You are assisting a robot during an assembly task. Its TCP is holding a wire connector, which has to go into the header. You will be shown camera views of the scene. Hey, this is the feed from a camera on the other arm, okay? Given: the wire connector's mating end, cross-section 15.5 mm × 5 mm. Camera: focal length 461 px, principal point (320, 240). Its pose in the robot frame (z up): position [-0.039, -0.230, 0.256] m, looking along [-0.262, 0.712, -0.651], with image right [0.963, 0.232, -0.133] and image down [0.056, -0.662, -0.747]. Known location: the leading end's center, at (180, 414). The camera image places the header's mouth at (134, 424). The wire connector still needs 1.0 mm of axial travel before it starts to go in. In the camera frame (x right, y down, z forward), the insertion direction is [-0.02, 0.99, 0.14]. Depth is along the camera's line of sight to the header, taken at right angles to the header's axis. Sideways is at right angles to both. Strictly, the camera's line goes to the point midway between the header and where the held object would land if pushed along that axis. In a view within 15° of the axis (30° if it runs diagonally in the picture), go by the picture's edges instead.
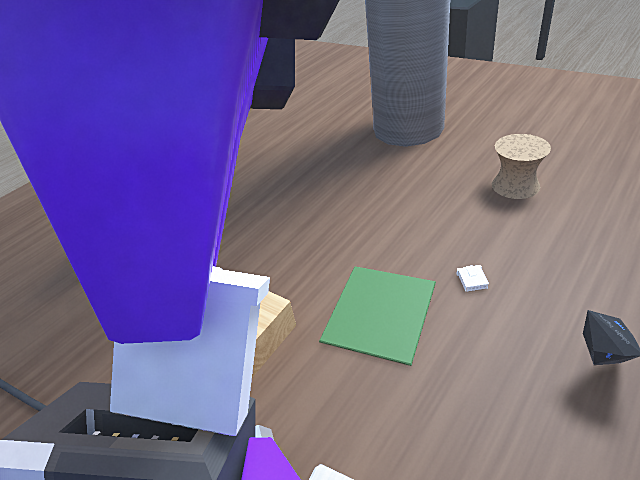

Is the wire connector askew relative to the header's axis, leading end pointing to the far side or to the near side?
far side
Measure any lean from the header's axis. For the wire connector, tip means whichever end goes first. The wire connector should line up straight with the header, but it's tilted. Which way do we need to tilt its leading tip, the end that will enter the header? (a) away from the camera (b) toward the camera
b
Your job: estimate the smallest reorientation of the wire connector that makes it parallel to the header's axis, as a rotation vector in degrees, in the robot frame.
[1, -5, 4]
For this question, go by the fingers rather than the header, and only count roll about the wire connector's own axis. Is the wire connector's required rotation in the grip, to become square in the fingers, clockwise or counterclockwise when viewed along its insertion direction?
Counterclockwise
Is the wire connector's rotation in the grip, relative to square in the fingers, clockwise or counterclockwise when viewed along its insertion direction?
Clockwise
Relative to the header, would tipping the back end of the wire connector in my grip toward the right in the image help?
No
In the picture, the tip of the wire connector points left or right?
left
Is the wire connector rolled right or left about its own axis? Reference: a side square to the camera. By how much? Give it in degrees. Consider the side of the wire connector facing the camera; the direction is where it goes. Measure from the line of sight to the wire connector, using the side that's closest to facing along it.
left, 21 deg
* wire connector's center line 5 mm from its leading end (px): (184, 376)
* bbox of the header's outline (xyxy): [58, 408, 206, 442]
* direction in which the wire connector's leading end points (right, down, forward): [-0.13, 0.98, 0.16]
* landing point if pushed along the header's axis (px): (180, 422)
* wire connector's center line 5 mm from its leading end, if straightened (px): (179, 376)
